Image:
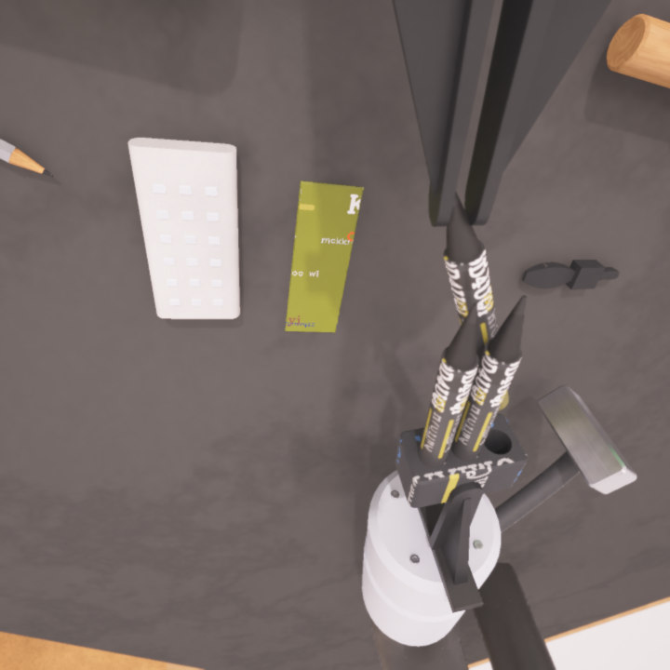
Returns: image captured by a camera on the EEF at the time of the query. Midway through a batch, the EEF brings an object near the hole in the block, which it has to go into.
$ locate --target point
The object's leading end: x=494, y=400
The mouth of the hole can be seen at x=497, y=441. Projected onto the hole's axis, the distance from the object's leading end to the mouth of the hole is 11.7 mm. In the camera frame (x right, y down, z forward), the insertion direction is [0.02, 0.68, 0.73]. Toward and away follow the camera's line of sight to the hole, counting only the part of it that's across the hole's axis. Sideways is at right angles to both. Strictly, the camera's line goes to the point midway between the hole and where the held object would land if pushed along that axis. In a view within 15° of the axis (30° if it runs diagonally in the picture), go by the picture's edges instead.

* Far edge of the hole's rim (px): x=501, y=431
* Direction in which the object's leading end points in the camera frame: [0.36, 0.61, 0.71]
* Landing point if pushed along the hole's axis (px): x=487, y=415
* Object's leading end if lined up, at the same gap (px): x=504, y=426

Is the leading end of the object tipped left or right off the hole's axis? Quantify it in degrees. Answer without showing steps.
Right, 15°

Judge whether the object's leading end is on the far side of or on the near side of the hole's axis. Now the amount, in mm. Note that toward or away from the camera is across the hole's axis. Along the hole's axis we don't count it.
Far side, 9.9 mm

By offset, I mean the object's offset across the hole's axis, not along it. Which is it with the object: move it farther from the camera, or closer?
Move it closer to the camera, 9.9 mm.

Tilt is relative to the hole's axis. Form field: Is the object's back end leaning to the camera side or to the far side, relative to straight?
The back end leans 13° to the camera side.
